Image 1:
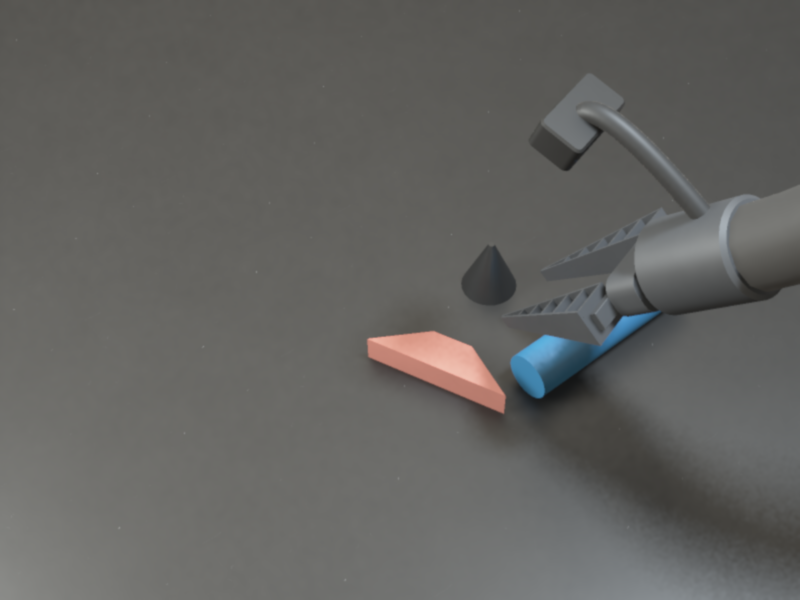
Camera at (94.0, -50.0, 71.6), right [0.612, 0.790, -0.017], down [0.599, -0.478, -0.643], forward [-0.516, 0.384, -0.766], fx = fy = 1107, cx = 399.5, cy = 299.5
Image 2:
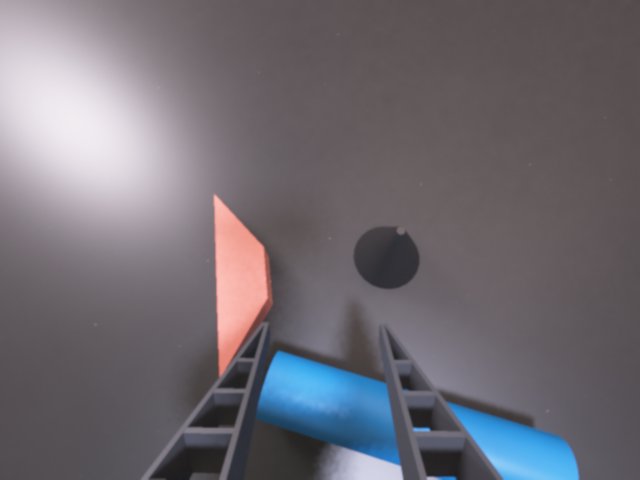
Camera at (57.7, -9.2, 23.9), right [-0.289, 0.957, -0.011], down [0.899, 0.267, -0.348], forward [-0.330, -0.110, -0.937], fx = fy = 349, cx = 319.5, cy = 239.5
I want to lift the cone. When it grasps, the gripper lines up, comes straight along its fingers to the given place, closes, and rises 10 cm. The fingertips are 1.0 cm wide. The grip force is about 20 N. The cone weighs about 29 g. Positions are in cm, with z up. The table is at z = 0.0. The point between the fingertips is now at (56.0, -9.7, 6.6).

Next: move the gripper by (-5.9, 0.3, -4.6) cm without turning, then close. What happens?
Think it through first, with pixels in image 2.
Open fingertips: (314, 251) and (394, 252)
Their height above the table: 2.0 cm
Way in: a finger hits the cone at (398, 255).
Answer: A finger hits the cone on the way in.
